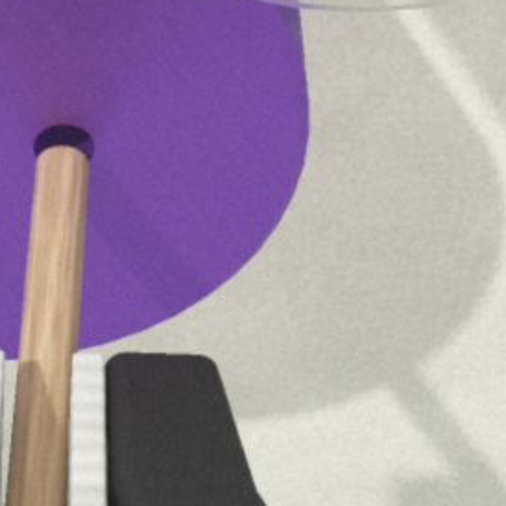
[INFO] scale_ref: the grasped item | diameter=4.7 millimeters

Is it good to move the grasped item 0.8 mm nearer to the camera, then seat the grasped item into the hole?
Yes. It's already straight, so go ahead.
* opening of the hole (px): [64, 147]
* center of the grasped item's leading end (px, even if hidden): [63, 162]
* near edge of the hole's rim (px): [64, 124]
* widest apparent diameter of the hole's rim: 62 px
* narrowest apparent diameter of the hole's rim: 45 px
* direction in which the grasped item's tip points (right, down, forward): [0.03, -0.71, 0.71]
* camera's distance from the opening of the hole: 18.0 cm
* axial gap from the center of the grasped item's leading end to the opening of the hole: 1.1 mm
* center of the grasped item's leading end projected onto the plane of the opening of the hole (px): [63, 154]
